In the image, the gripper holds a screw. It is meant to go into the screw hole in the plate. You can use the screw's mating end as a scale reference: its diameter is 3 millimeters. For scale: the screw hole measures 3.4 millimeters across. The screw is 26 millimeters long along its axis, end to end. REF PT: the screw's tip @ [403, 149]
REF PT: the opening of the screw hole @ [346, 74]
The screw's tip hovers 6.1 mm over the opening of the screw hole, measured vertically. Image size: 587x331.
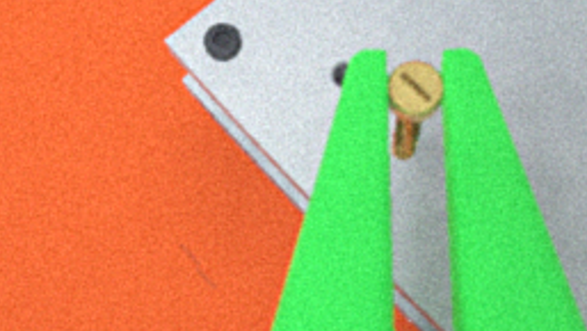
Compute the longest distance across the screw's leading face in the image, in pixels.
24
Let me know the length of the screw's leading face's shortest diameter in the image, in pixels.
23
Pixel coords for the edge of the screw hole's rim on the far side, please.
[347, 62]
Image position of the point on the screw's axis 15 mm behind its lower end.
[409, 116]
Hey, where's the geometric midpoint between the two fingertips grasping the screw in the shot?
[413, 63]
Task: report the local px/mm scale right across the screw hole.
7.8
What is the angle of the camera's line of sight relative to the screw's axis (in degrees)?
14
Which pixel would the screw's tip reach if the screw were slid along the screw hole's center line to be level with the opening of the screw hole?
[401, 161]
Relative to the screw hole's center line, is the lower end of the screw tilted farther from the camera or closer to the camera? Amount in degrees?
1 degree farther
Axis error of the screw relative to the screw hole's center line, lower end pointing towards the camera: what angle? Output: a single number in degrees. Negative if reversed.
-1
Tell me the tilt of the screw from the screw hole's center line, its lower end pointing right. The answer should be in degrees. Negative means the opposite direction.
0
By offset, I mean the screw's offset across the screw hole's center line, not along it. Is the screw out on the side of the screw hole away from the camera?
No
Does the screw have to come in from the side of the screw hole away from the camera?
No
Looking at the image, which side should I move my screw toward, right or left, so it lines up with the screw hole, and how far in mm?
Left, 7.7 mm
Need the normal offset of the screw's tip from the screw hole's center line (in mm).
13.6
